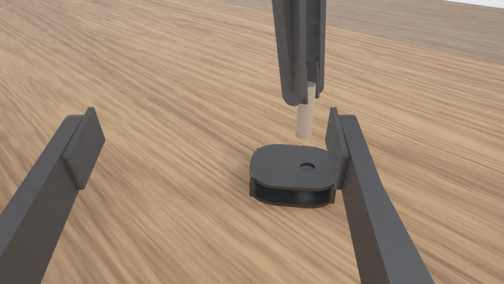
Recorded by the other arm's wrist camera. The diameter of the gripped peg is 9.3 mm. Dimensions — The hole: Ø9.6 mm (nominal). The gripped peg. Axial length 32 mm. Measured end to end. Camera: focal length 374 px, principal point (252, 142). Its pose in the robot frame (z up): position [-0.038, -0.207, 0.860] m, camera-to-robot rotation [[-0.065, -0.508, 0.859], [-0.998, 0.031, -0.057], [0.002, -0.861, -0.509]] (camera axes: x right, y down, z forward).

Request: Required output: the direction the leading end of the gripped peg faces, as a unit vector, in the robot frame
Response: [0.00, 0.00, -1.00]
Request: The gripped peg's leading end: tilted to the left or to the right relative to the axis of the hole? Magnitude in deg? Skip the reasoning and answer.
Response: 0°
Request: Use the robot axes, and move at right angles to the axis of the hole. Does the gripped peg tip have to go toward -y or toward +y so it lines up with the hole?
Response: -y
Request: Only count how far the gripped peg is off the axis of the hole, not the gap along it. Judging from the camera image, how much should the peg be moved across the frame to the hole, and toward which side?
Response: 4.2 mm toward the right
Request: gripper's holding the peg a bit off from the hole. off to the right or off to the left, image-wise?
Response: to the left
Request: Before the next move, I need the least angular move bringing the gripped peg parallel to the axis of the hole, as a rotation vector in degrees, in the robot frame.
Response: [0, 0, 0]
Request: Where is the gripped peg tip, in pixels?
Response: (303, 135)
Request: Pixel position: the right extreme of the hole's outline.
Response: (315, 167)
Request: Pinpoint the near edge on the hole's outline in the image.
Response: (307, 171)
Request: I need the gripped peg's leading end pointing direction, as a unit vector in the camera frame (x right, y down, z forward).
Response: [-0.01, 0.86, 0.51]
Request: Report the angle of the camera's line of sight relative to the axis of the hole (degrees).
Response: 56
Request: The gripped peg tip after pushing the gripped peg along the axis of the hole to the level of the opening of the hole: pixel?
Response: (300, 167)
